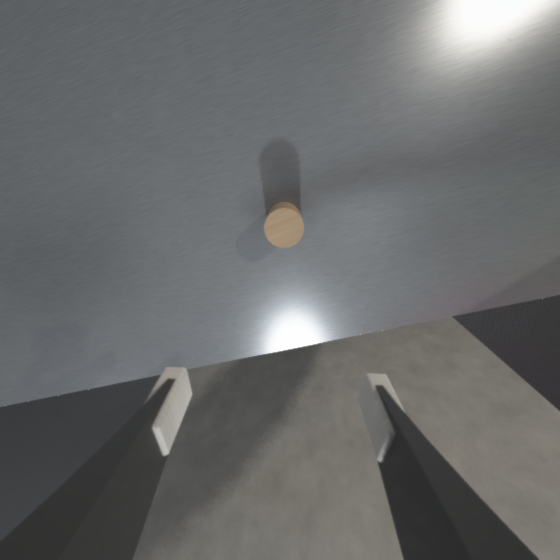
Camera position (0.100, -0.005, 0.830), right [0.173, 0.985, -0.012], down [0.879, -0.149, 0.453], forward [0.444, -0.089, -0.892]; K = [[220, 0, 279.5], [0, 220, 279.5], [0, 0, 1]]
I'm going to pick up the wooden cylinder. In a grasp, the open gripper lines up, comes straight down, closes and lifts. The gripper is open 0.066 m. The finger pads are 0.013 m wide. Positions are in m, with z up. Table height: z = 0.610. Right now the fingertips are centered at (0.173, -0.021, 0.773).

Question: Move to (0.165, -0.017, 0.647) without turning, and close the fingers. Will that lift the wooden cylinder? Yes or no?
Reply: No
